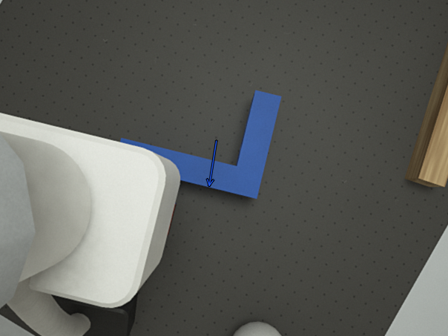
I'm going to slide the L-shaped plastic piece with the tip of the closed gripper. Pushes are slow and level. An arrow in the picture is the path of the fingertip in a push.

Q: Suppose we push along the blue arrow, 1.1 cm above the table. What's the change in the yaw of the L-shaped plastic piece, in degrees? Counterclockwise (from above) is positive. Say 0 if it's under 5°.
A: 0
